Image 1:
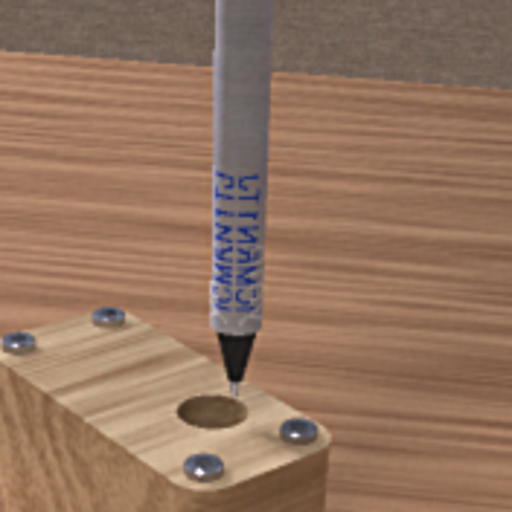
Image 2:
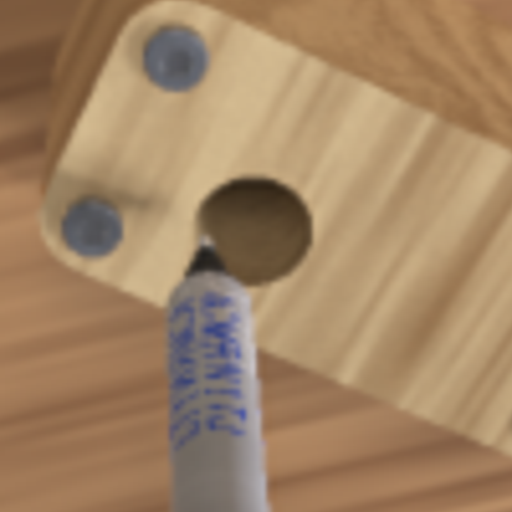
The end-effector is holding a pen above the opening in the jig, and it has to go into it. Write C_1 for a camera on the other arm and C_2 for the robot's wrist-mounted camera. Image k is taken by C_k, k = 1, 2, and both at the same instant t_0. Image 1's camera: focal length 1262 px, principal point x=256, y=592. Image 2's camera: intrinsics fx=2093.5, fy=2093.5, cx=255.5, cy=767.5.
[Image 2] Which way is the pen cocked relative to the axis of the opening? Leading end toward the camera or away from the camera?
toward
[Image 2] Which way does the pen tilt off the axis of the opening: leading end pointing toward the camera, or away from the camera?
toward
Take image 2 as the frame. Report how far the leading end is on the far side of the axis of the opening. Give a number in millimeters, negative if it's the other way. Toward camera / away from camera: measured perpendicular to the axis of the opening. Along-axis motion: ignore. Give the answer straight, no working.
-1.9
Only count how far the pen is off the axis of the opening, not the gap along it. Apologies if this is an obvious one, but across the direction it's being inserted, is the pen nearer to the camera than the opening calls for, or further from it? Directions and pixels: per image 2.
nearer
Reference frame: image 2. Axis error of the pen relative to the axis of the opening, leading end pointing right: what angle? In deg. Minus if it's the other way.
-1
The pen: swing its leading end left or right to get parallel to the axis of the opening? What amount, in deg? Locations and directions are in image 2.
right, 1°
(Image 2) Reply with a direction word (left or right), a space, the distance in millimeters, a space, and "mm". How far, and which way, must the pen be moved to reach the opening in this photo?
right 4.8 mm
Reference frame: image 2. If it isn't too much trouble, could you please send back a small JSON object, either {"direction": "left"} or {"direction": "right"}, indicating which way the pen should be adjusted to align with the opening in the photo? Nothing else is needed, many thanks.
{"direction": "right"}
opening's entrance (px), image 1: x=212, y=411
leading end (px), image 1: x=234, y=397
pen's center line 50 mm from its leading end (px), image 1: x=242, y=70
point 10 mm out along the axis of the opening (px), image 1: x=213, y=356
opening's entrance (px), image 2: x=252, y=232
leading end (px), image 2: x=204, y=239
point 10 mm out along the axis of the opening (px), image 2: x=254, y=283
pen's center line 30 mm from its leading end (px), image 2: x=214, y=423
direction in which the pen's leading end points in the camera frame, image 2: [-0.05, -0.71, 0.70]
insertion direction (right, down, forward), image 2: [-0.02, -0.68, 0.73]
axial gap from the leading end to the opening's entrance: 4.7 mm
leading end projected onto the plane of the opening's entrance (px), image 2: x=204, y=215
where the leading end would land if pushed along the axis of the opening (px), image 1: x=234, y=422
